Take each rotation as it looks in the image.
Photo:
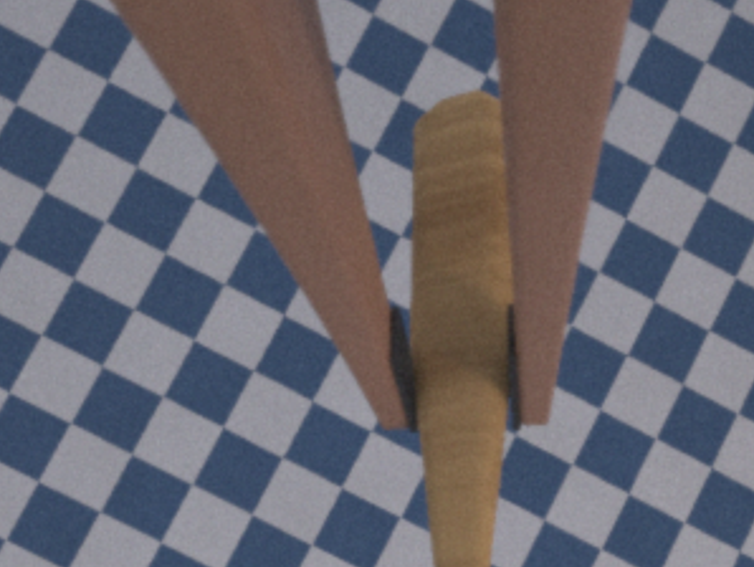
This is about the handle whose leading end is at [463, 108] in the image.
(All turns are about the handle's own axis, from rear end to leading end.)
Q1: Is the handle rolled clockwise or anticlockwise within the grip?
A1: anticlockwise

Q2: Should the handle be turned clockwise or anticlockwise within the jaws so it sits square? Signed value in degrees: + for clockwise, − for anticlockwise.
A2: 13.8
